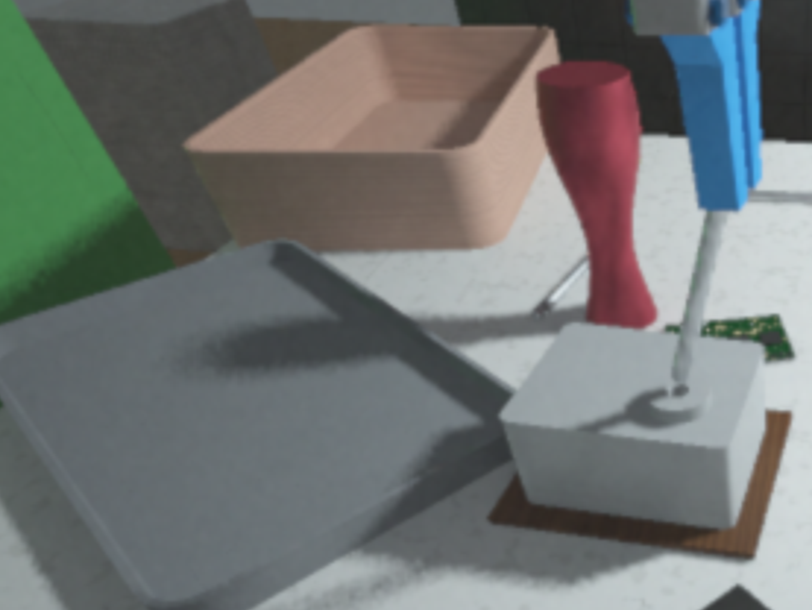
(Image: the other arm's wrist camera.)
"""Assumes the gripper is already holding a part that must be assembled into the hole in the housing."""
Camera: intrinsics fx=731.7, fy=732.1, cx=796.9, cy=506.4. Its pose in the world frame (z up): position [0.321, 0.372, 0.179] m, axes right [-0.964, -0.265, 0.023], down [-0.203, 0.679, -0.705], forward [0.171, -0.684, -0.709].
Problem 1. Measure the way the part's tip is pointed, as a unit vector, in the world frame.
[0.28, -0.01, -0.96]
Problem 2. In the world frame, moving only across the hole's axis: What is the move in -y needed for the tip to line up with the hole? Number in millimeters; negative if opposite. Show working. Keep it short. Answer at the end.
Move right ≈ -0.6 mm, along [-0.90, -0.43, 0.00]
Move away from the camera ≈ -1.3 mm, along [0.43, -0.90, 0.00]
y: -0.6 × -0.43 + -1.3 × -0.9 = 1.4 mm
Answer: -1.4
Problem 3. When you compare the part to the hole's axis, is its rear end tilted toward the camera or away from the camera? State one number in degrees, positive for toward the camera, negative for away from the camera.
8
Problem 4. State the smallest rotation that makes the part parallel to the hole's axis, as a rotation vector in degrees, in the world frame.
[0, 16, 0]
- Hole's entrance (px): [677, 390]
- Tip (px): [678, 380]
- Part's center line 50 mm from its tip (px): [711, 237]
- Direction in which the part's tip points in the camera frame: [-0.29, 0.61, 0.73]
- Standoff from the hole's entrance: 2.7 mm
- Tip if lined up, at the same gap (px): [676, 383]
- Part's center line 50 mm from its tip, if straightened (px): [660, 221]
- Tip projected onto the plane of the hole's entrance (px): [679, 388]
